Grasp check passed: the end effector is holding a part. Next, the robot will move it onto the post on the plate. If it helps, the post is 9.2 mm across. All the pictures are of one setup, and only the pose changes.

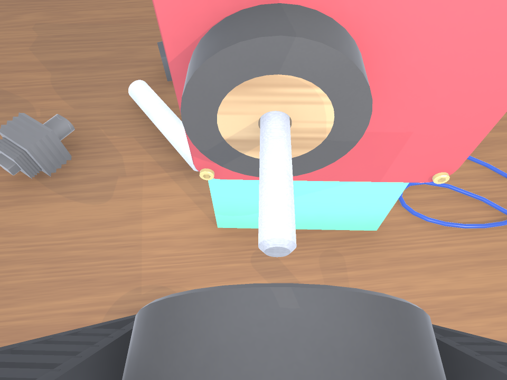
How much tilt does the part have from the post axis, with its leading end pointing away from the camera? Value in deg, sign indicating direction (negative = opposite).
0
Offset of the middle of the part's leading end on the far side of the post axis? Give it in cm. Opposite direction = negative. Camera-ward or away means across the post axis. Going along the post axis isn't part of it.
0.0
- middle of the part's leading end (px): (278, 325)
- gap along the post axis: 1.7 cm

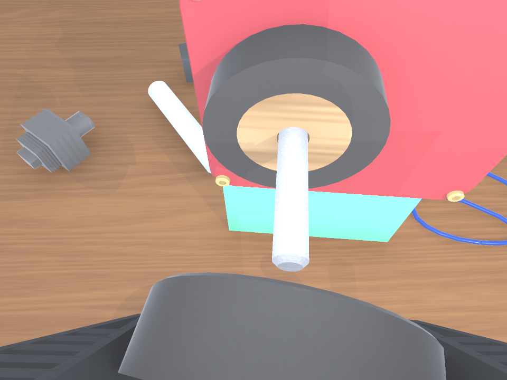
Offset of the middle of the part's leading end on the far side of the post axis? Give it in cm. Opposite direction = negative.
-0.5
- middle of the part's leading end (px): (286, 326)
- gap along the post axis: 1.5 cm

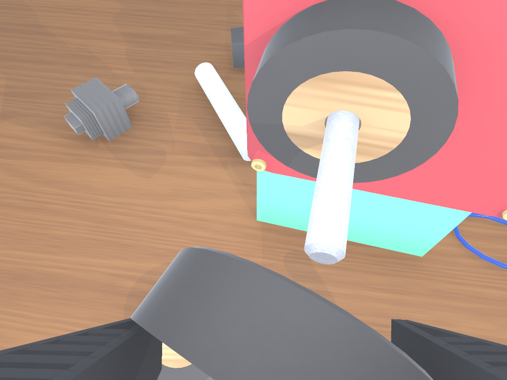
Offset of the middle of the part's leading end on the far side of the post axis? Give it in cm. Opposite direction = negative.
0.3
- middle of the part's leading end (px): (294, 328)
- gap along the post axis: 1.5 cm
